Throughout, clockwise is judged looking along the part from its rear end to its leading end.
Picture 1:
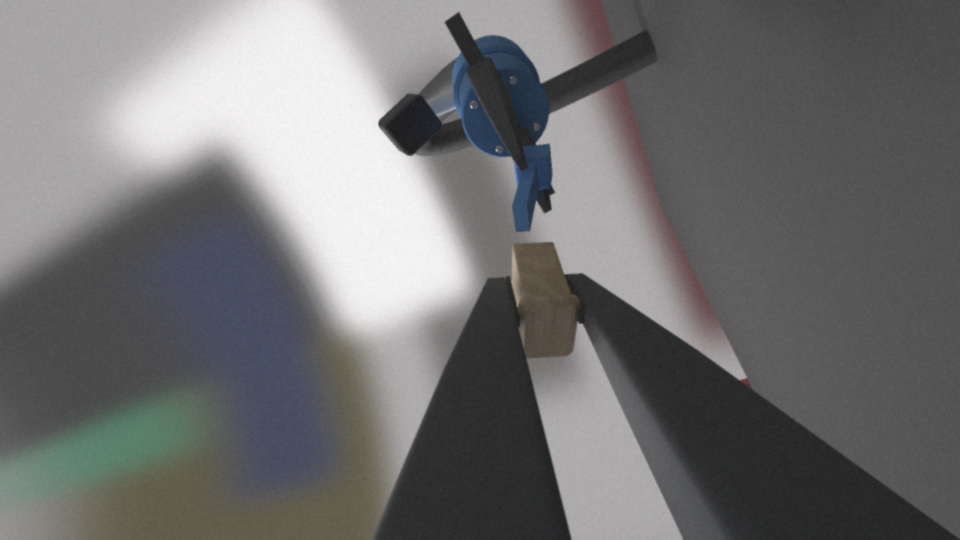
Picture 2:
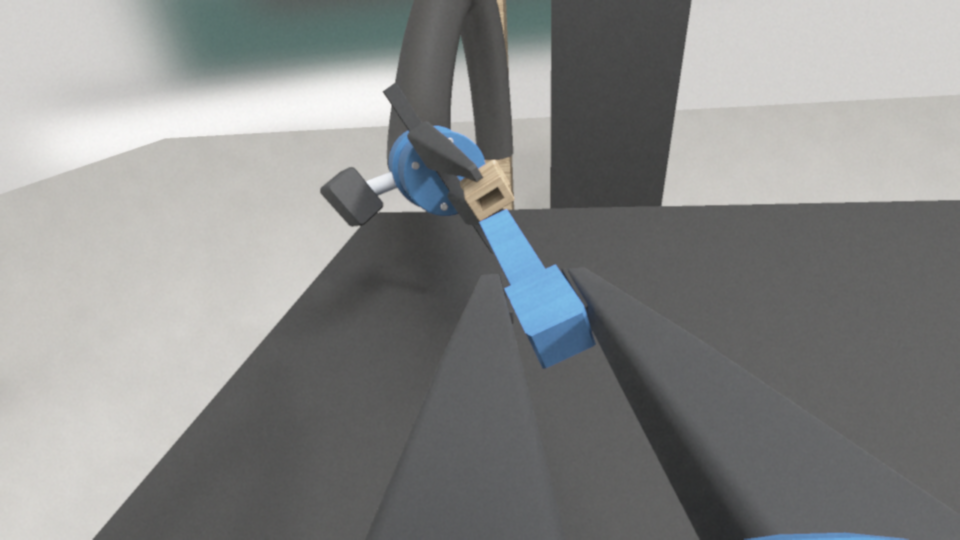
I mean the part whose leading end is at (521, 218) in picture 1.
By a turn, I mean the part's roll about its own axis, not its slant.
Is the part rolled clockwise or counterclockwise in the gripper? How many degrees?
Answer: counterclockwise, 19 deg
